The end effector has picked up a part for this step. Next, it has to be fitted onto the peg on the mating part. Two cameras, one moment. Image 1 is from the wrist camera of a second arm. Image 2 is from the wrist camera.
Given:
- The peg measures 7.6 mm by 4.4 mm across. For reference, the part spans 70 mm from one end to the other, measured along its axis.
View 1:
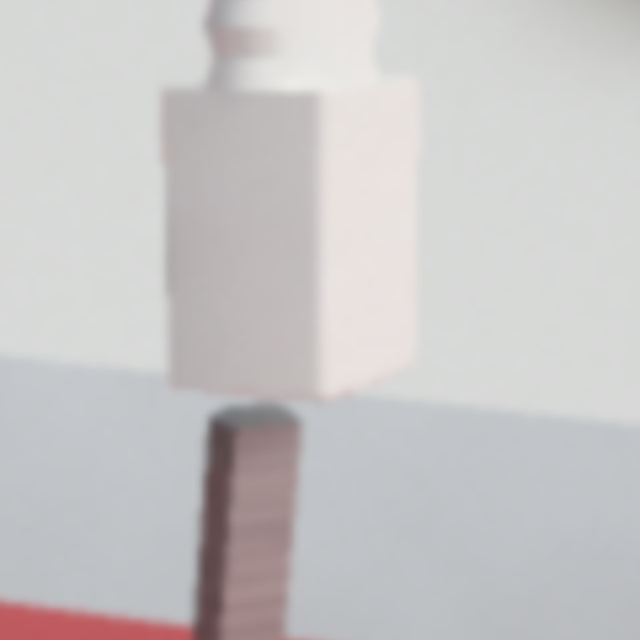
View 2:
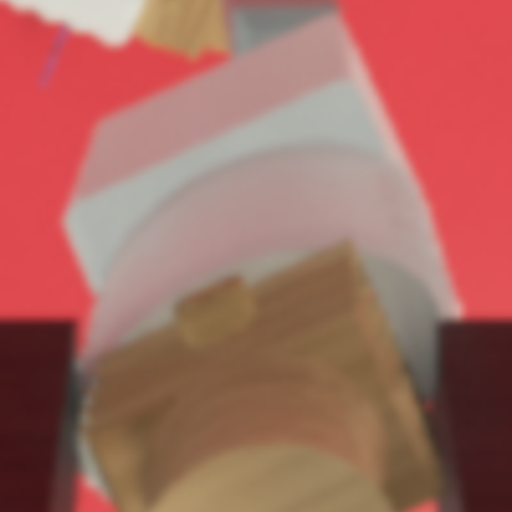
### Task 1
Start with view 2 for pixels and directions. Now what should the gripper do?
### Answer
Swing the part's rear end 3 degrees right and 4 degrees toward the bottom of the picture, pivoting on its leading end. Twist it 25 degrees clockwise, as seen from its rear end. Move the part 2.2 mm right and 7.6 mm toward the top of the picture. Then guide it straight on.

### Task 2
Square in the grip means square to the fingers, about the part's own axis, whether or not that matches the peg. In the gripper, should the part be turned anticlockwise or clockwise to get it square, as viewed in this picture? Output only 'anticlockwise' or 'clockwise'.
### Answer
clockwise

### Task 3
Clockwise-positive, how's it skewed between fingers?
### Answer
-25°
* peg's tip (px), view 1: (256, 407)
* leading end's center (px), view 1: (293, 376)
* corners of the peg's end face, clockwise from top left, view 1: (225, 406), (272, 402), (287, 407), (240, 412)
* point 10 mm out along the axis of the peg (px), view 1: (265, 298)
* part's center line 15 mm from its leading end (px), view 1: (293, 201)
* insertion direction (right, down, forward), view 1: [-0.06, 0.95, 0.31]
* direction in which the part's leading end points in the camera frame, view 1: [0.02, 0.96, 0.29]
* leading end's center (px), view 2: (260, 173)
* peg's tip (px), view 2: (288, 43)
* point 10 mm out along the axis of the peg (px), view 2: (298, 78)
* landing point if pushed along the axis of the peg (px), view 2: (257, 153)
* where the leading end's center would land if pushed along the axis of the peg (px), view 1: (289, 428)
